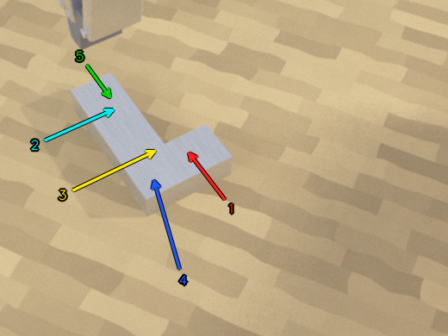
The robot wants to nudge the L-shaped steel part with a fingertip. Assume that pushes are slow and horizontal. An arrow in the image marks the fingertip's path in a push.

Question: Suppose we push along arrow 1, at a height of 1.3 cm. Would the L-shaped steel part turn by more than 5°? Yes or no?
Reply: Yes

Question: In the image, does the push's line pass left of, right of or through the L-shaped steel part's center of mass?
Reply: Right of it

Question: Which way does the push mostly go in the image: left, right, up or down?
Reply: up

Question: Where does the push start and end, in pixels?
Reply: From [224, 198] to [189, 153]
